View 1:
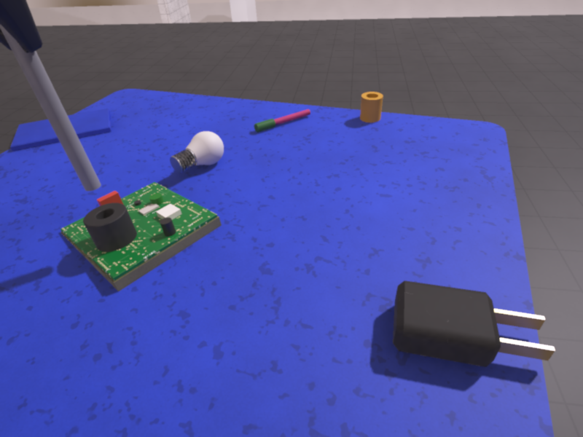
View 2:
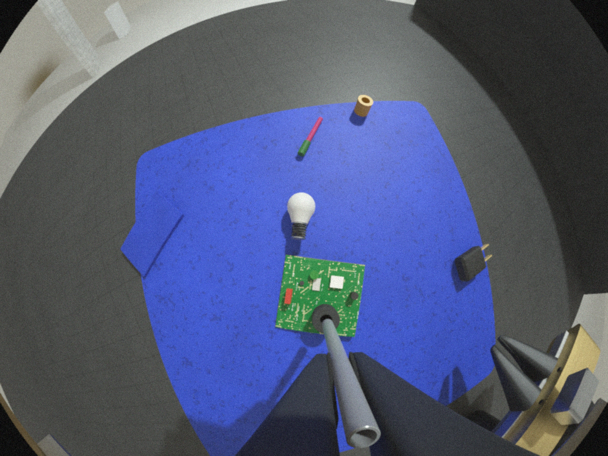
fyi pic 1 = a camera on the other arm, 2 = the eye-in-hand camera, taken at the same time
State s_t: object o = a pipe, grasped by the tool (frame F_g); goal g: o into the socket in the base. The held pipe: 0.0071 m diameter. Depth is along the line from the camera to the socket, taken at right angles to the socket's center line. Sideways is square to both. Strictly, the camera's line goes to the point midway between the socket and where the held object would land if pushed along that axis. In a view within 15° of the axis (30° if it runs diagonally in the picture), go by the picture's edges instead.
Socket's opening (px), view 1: (104, 213)
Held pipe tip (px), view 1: (93, 187)
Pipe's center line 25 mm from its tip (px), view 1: (67, 136)
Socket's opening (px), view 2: (326, 320)
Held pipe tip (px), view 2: (327, 324)
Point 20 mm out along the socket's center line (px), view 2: (328, 326)
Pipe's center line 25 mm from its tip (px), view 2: (331, 335)
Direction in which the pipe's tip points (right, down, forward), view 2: [0.03, 0.19, 0.98]
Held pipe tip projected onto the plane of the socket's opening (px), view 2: (326, 319)
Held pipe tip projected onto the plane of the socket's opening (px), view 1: (105, 213)
